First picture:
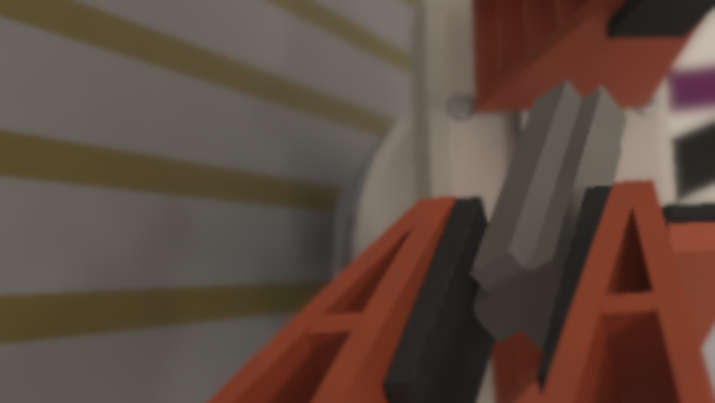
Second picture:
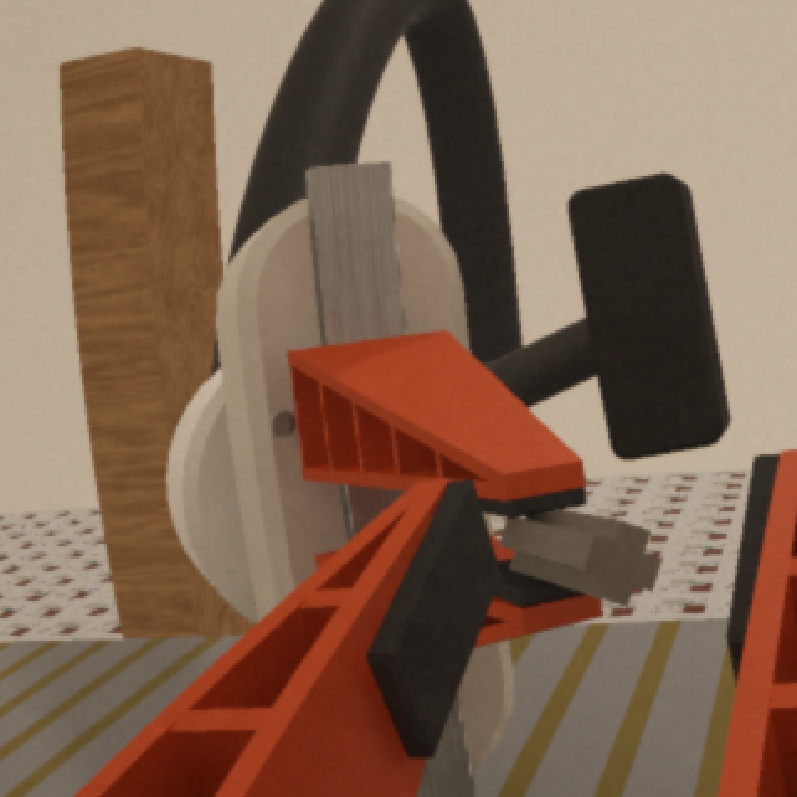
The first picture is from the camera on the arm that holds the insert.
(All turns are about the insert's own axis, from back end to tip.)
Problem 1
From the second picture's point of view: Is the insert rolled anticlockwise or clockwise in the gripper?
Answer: clockwise
